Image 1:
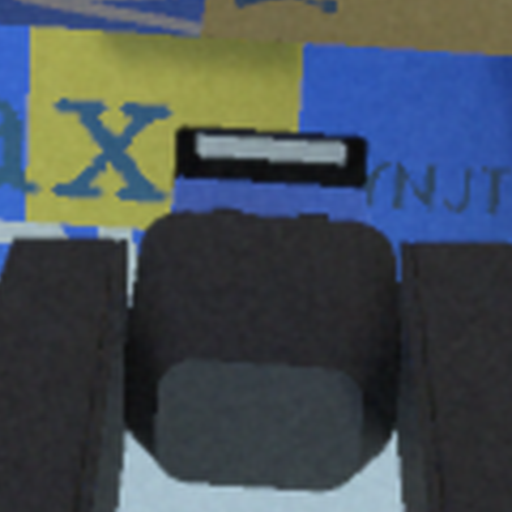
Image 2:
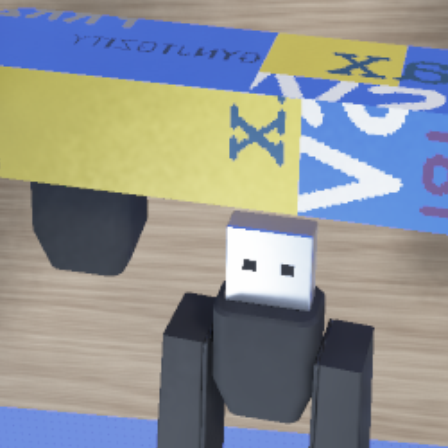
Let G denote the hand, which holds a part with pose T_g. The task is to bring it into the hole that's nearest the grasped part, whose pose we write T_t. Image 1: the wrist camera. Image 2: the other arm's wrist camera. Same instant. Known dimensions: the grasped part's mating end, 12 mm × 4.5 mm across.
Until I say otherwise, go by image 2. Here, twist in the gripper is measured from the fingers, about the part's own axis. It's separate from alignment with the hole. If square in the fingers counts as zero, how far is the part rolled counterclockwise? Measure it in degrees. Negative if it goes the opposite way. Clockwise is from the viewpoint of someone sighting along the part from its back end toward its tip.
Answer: -3
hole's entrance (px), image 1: (270, 166)
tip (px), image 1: (269, 215)
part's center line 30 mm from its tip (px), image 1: (258, 426)
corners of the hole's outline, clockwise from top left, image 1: (176, 124), (369, 136), (363, 208), (172, 196)
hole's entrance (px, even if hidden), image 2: (275, 168)
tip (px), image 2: (272, 222)
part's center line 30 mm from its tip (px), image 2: (266, 402)
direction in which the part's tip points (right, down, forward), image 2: [0.03, -0.93, -0.36]
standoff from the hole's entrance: 8.3 mm
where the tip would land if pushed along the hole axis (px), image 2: (274, 168)
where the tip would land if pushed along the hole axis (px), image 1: (271, 168)
